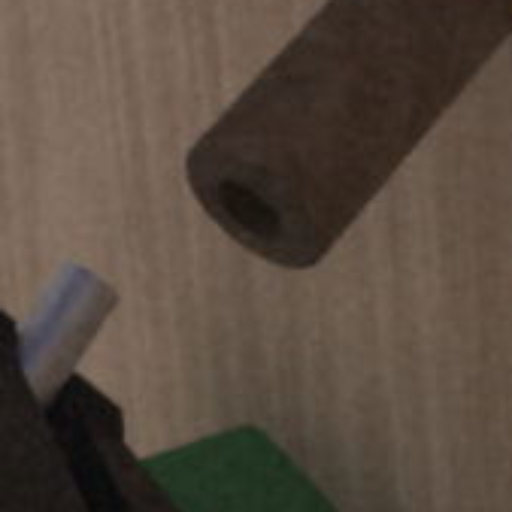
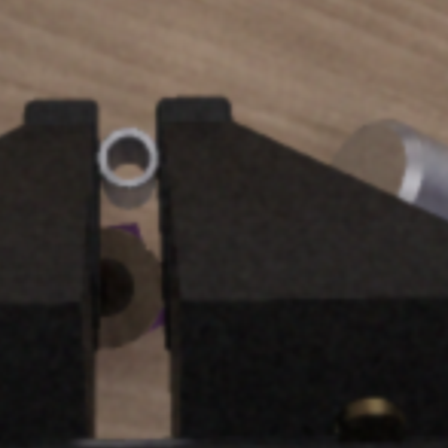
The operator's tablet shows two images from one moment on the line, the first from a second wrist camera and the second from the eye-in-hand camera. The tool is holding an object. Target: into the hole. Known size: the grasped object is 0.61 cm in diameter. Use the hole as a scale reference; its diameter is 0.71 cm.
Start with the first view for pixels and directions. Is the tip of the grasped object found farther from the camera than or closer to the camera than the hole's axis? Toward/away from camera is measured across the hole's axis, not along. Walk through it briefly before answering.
Leading end at (91, 281), hole at (249, 210)
Gap along the axis ≈ 11.2 mm
Pushed straight in, it lands at (168, 197)
Its miss has a component of 43.9 px farther from the camera
Scale that way ≈ 4.54 px/mm
Offset = 43.9 / 4.54 = 9.7 mm
=> farther
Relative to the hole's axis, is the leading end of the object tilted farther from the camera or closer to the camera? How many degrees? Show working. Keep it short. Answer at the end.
Leading end at (91, 281)
10 mm back along its center line: (29, 373)
If it were straight, that would be at (17, 361)
The difference has a component of 1.9 px farther from the camera
At about 2.7 px/mm, that's 1.9 / 2.7 = 0.7 mm
Its tail end leans asin(0.7 / 10) = 4° that way, so its leading end points closer to the camera
=> closer, 4 deg
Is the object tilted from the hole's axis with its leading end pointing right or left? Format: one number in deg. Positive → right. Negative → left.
-8
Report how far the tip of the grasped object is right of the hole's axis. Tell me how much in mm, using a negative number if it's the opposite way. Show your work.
Leading end at (91, 281), hole at (249, 210)
Gap along the axis ≈ 11.2 mm
Pushed straight in, it lands at (168, 197)
Its miss has a component of 68.6 px left
Scale that way ≈ 11.18 px/mm
Offset = 68.6 / 11.18 = 6.1 mm
=> -6.1
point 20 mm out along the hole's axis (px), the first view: (100, 379)
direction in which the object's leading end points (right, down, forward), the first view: [0.54, -0.78, 0.32]
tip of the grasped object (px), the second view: (128, 183)
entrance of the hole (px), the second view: (105, 287)
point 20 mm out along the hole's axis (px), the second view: (132, 280)
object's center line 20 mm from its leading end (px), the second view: (128, 160)
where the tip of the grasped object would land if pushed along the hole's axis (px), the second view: (114, 193)
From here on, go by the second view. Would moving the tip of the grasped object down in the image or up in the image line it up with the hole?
down
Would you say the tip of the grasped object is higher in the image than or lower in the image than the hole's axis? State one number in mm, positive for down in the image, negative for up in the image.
-11.4
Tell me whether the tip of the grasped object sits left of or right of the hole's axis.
right
